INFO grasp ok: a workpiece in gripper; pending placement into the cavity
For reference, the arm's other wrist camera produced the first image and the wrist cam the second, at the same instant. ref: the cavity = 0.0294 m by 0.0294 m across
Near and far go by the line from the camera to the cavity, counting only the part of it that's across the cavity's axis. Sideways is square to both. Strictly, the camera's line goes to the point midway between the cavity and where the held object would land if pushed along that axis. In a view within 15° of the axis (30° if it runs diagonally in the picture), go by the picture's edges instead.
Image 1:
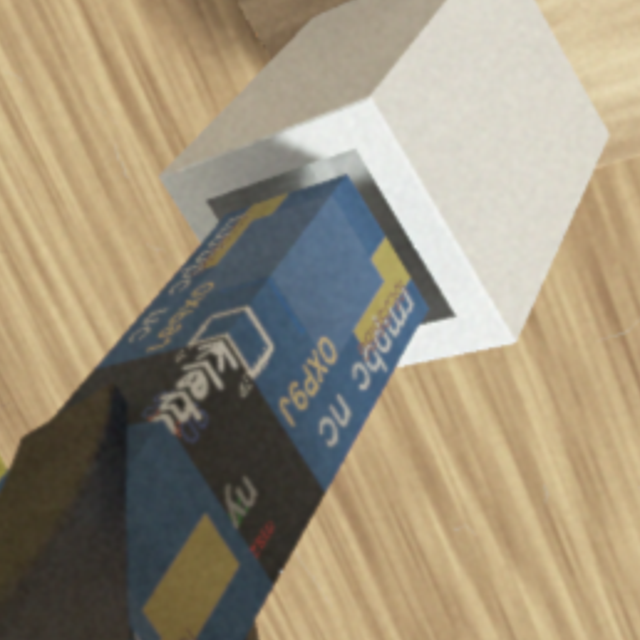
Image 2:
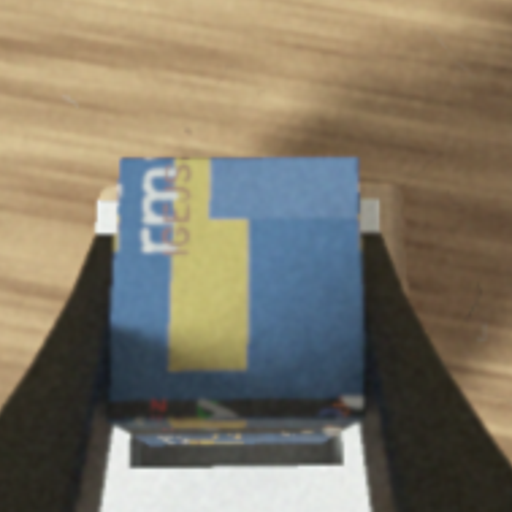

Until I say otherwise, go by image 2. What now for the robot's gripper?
It's lined up and straight, so push it straight in.
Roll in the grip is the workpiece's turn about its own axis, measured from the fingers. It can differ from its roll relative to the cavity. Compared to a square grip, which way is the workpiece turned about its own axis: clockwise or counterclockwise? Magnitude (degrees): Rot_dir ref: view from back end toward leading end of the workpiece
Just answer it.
0.0°
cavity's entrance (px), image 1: (326, 256)
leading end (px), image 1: (325, 259)
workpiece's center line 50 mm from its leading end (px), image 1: (157, 497)
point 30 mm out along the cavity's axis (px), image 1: (236, 385)
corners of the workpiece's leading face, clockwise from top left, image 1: (226, 213), (347, 172), (429, 307), (304, 337)
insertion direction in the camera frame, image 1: [0.47, -0.44, 0.77]
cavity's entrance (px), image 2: (237, 351)
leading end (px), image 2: (237, 350)
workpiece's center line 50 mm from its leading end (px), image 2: (238, 308)
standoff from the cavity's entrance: 1 mm
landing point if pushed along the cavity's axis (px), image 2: (237, 351)
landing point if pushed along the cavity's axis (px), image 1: (326, 256)
